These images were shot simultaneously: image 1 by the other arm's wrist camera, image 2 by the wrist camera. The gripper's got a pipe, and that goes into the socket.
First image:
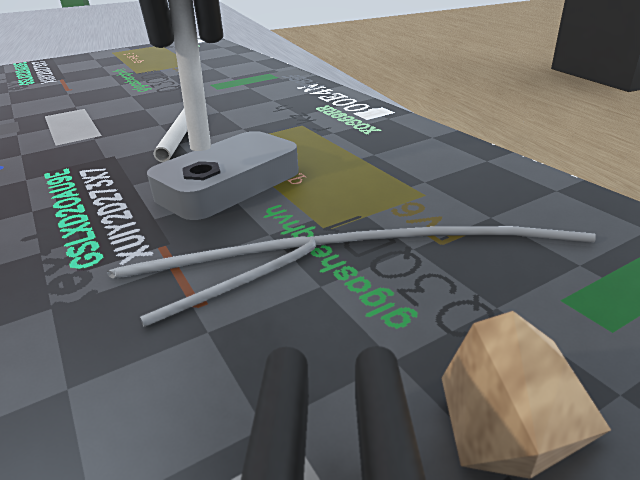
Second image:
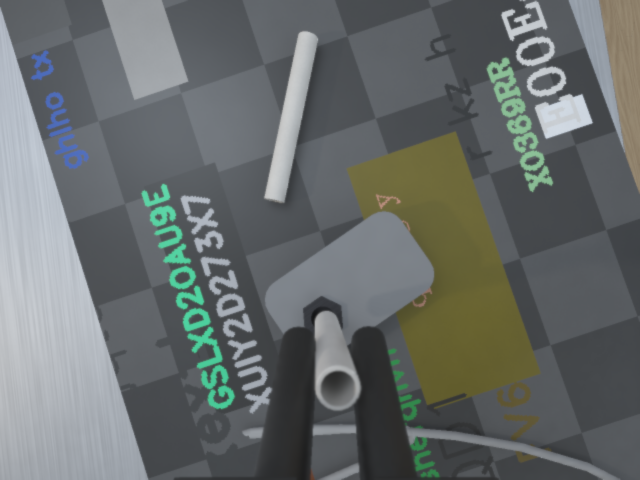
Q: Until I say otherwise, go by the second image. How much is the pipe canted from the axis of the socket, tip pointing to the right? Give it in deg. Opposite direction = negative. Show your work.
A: Tip at (326, 322)
50 mm back along its center line: (331, 349)
If it were straight, that would be at (324, 350)
The difference has a component of 7.1 px to the right
At about 3.12 px/mm, that's 7.1 / 3.12 = 2.3 mm
Its tail end leans asin(2.3 / 50) = 3° that way, so its tip points to the left
=> -3
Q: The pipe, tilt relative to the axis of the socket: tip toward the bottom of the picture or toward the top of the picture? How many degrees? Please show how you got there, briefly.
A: Tip at (326, 322)
50 mm back along its center line: (331, 349)
If it were straight, that would be at (324, 350)
The difference has a component of 0.5 px toward the top of the picture
At about 3.15 px/mm, that's 0.5 / 3.15 = 0.2 mm
Its tail end leans asin(0.2 / 50) = 0° that way
=> 0°
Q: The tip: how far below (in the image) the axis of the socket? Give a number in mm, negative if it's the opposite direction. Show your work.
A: Tip at (326, 322), socket at (322, 318)
Gap along the axis ≈ 11.6 mm
Pushed straight in, it lands at (326, 318)
Its miss has a component of 0.2 px toward the top of the picture
Scale that way ≈ 2.12 px/mm
Offset = 0.2 / 2.12 = 0.1 mm
=> -0.1
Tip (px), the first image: (200, 147)
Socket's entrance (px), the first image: (201, 169)
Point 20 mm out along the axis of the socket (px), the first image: (193, 131)
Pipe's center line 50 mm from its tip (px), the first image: (186, 40)
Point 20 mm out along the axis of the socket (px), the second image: (321, 326)
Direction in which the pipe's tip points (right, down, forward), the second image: [-0.02, 0.03, 1.00]
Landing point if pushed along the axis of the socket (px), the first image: (204, 168)
